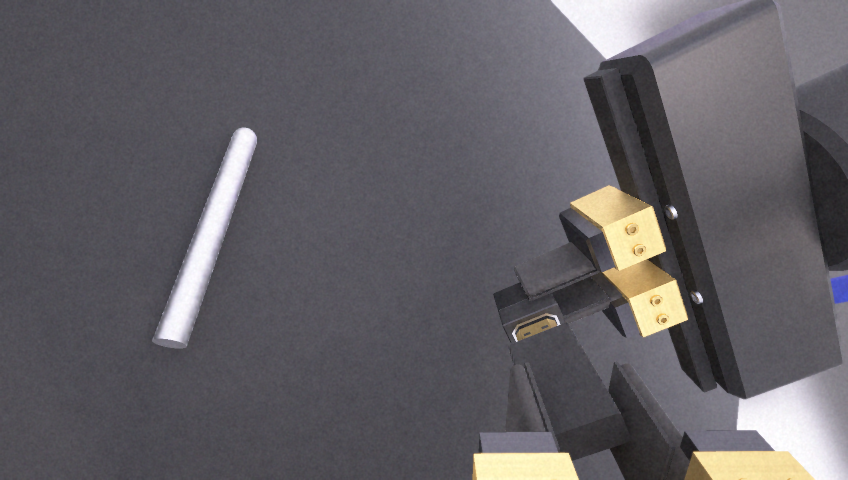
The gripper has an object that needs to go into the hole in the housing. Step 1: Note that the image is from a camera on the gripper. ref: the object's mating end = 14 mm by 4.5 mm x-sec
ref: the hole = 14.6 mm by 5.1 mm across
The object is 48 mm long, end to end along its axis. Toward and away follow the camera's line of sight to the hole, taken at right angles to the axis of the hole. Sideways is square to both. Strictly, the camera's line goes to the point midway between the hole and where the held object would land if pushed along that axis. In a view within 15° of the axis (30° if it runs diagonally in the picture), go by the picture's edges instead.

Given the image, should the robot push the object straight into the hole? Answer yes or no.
Yes. It's lined up and straight, so guide it straight in.
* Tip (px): (535, 328)
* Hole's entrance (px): (535, 326)
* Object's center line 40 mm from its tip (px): (572, 415)
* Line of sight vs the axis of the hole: 34 deg
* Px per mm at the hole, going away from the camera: 2.5
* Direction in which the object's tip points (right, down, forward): [0.02, -0.34, 0.94]
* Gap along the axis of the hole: 1.2 mm
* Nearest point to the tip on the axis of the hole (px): (535, 328)
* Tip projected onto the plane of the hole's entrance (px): (534, 326)
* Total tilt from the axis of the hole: 0 deg
